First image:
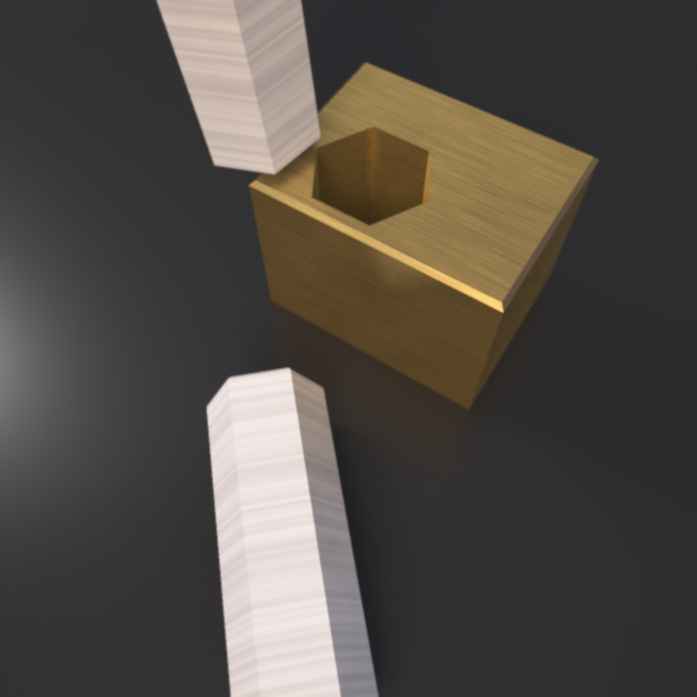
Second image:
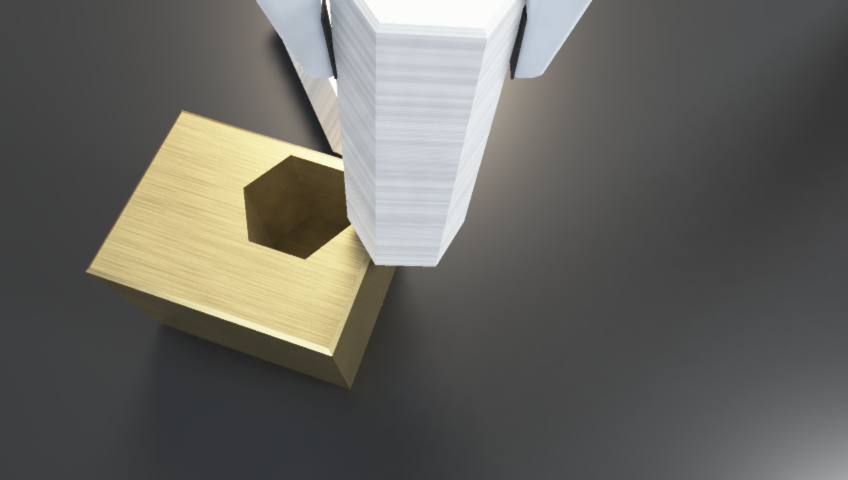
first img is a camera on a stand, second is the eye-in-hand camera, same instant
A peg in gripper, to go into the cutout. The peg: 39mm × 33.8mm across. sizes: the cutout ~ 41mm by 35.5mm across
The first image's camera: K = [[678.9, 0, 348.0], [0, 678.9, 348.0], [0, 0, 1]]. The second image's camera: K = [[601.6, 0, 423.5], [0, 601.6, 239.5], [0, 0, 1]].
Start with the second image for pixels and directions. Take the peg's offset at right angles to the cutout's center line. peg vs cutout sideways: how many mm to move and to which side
34.9 mm, left
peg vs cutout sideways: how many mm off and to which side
34.9 mm, right
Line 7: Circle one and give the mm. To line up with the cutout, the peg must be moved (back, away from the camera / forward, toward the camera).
Back, away from the camera, 14.9 mm
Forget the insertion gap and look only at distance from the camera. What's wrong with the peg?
Too close to the camera.
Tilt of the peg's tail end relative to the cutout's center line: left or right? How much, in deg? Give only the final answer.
right, 3.4 degrees
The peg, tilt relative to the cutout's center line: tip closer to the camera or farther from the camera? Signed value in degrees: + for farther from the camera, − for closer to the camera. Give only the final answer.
-2.4
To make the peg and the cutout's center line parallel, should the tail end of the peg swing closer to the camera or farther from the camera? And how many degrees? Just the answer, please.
closer, 2.4 degrees
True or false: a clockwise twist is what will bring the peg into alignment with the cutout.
True
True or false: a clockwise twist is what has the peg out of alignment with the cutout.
False
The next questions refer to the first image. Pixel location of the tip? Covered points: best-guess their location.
(261, 131)
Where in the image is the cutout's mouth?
(371, 173)
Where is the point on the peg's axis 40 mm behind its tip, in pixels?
(234, 20)
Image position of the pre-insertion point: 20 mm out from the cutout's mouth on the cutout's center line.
(373, 123)
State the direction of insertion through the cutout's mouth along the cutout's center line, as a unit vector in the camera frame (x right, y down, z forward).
[0.01, 0.49, 0.87]
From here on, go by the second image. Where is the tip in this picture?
(406, 221)
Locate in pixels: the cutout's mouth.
(297, 205)
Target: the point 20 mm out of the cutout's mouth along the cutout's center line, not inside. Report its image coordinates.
(286, 176)
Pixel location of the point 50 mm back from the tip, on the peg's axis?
(414, 132)
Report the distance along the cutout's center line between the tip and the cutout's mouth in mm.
2.4 mm
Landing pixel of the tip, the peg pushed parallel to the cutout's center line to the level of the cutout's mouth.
(406, 224)
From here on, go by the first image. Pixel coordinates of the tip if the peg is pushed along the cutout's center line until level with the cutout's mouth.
(262, 137)
